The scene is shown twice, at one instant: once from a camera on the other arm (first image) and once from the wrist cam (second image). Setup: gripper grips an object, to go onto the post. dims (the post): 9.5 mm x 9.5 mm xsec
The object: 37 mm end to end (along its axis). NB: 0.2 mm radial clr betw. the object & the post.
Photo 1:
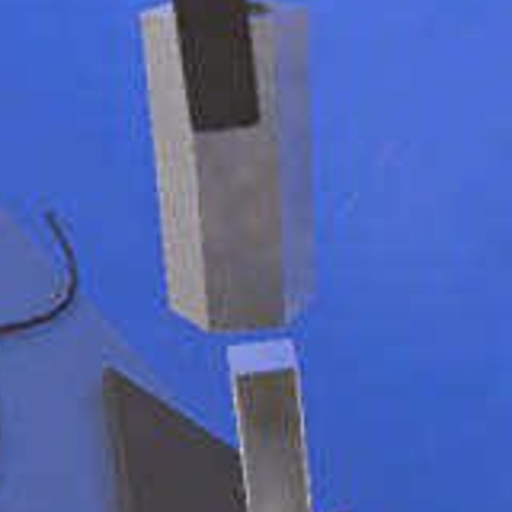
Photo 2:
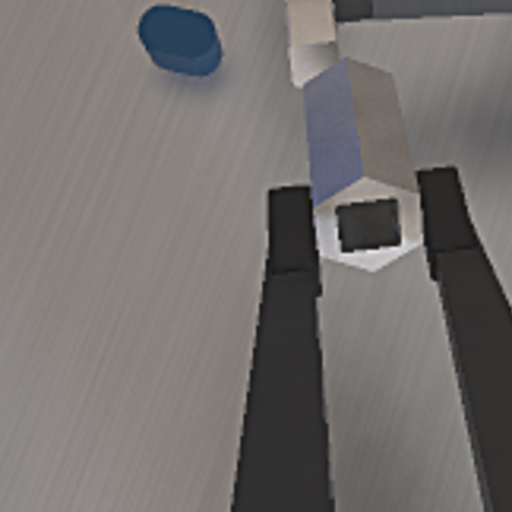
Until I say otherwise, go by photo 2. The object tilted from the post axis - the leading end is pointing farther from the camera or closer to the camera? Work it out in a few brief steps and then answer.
Leading end at [350, 100]
30 mm back along its center line: [365, 199]
If it were straight, that would be at [365, 206]
The difference has a component of 7.2 px closer to the camera
At about 4.63 px/mm, that's 7.2 / 4.63 = 1.6 mm
Its tail end leans asin(1.6 / 30) = 3° that way, so its leading end points farther from the camera
Answer: farther

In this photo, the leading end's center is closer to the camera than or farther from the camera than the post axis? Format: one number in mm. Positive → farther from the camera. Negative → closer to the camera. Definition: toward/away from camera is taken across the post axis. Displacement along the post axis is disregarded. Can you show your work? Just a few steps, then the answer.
Photo 2: leading end at [350, 100], post at [315, 64]
Photo 1: leading end at [243, 306], post at [262, 356]
Let g be the gap along the axis, d the offset away from photo 2's camera, and s the offset to the right in photo 2
s ≈ 5.6 mm
In photo 2 it looks 7.3 mm out along the axis: 0.55 g + 0.83 d - 0.02 s = 7.3
In photo 1 it looks 6.9 mm out along the axis: 0.9 g - 0.02 d - 0.43 s = 6.9
Solving: g = 10.4 mm, d = 2.0 mm
Answer: 2.0

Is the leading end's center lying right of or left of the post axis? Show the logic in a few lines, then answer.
Leading end at [350, 100], post at [315, 64]
Gap along the axis ≈ 10.3 mm
Pushed straight on, it lands at [345, 69]
Its miss has a component of 29.0 px right
Scale that way ≈ 5.19 px/mm
Offset = 29.0 / 5.19 = 5.6 mm
Answer: right

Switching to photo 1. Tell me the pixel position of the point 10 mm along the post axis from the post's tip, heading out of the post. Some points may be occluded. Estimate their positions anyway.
[255, 290]

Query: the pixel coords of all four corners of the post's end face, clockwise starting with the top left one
[227, 346], [292, 338], [299, 366], [230, 375]

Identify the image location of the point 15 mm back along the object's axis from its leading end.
[236, 194]

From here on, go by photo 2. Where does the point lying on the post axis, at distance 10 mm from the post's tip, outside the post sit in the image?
[318, 94]

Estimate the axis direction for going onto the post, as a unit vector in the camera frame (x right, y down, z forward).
[-0.13, -0.57, 0.81]

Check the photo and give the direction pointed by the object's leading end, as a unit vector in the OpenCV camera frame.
[-0.12, -0.53, 0.84]

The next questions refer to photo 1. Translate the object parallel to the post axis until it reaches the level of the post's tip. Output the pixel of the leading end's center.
[251, 375]

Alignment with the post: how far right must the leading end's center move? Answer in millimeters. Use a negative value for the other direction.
1.8
